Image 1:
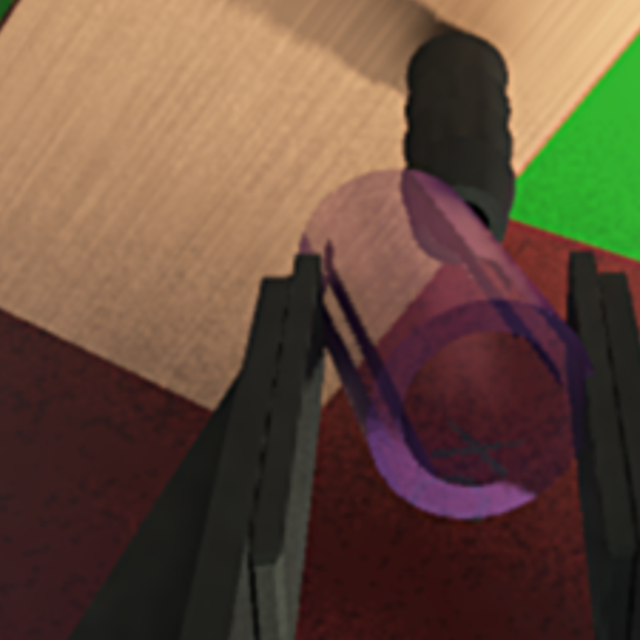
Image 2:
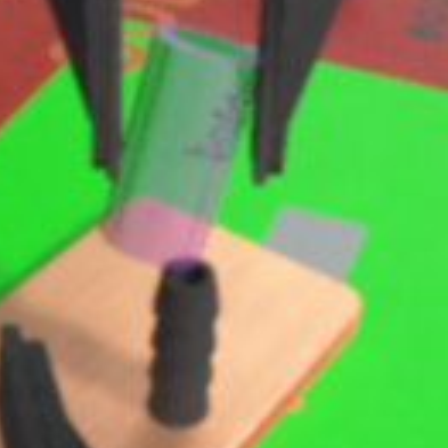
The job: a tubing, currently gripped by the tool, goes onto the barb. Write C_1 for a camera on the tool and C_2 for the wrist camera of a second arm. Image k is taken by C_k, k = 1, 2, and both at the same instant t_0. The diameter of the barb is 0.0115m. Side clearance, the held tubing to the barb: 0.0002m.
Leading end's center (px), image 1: (388, 255)
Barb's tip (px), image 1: (459, 226)
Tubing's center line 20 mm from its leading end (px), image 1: (441, 340)
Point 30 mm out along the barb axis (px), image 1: (461, 444)
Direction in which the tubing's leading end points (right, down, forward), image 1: [-0.32, -0.23, 0.92]
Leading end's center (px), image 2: (149, 243)
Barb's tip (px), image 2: (188, 273)
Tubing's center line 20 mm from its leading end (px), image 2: (185, 124)
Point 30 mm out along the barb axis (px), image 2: (198, 110)
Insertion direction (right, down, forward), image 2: [0.08, 0.81, 0.58]
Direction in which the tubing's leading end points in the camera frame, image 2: [-0.20, 0.90, 0.39]
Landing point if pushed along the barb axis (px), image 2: (148, 270)
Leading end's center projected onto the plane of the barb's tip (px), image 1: (390, 222)

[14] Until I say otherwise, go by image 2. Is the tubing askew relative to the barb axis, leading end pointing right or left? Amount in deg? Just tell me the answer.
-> 14° left

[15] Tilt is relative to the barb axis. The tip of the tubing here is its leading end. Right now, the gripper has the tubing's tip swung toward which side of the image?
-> Left

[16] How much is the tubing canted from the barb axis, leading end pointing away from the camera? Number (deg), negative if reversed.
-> -15

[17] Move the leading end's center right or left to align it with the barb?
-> Right

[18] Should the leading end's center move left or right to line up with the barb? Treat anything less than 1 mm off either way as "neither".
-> Right

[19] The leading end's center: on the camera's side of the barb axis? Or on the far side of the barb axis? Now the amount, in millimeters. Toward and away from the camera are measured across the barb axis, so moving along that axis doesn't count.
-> 0.3 mm to the far side

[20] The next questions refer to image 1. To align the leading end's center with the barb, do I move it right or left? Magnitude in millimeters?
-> 6.4 mm right

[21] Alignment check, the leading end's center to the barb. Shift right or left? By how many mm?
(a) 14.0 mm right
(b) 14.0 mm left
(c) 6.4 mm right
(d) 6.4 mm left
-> c

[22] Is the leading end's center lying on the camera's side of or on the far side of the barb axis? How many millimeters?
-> 0.3 mm to the camera's side
